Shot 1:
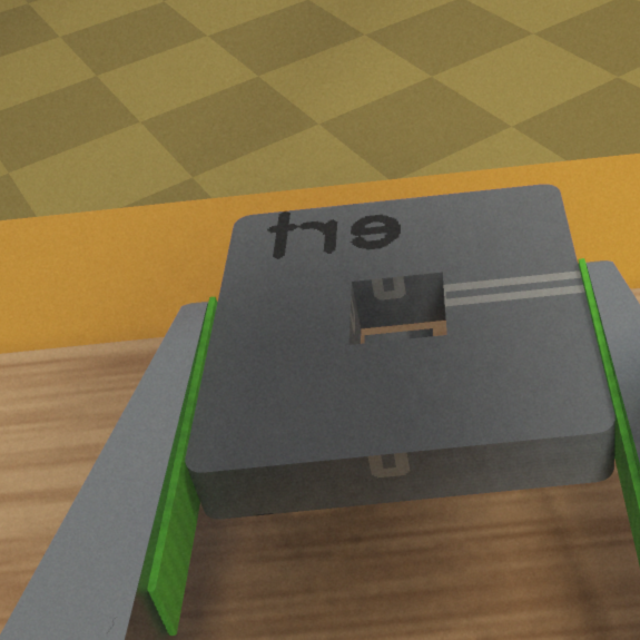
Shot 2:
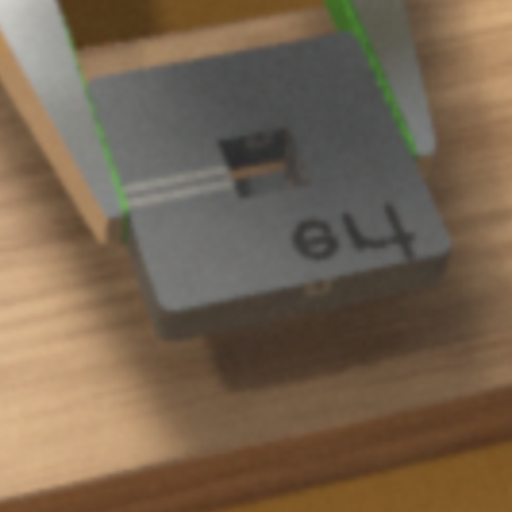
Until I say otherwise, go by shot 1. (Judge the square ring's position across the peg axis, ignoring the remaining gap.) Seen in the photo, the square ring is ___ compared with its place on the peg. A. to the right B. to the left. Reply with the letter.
A
